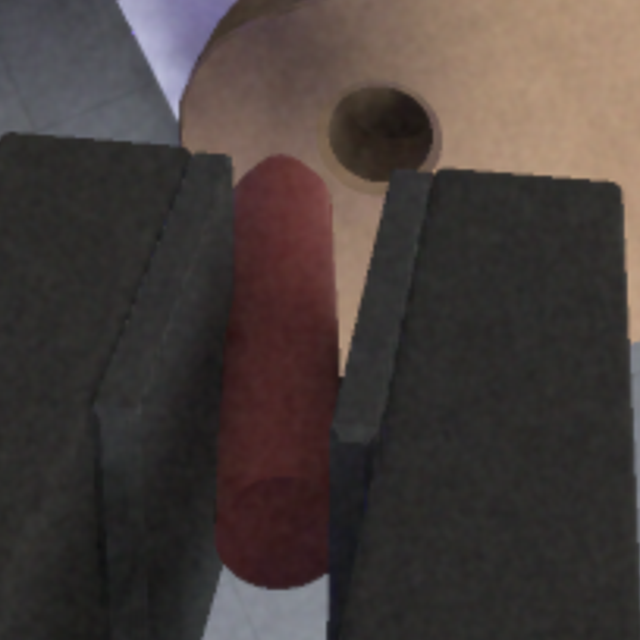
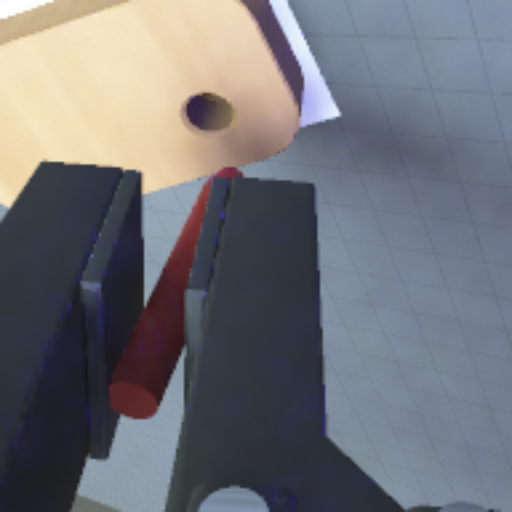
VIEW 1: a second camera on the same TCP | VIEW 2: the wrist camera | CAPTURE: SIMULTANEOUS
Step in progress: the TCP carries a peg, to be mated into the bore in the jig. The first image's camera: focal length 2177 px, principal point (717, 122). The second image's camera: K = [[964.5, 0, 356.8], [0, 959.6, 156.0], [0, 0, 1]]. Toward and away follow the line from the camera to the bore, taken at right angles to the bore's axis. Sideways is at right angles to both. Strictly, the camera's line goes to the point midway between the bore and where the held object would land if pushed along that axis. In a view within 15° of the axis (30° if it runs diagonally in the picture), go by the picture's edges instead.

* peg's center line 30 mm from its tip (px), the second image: (151, 354)
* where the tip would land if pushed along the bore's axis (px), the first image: (308, 111)
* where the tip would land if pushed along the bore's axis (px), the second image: (241, 126)
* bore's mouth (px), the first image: (379, 138)
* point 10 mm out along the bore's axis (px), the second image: (198, 161)
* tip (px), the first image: (280, 182)
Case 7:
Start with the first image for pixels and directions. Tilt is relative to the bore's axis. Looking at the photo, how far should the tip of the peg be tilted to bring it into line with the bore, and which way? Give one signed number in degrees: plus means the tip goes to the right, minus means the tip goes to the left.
9°
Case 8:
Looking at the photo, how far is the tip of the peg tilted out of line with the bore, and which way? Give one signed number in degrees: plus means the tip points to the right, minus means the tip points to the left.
-9°
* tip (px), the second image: (231, 177)
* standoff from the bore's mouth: 10.9 mm
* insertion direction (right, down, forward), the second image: [0.02, -0.62, 0.79]
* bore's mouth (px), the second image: (208, 115)
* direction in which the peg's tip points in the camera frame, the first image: [-0.18, -0.38, 0.91]
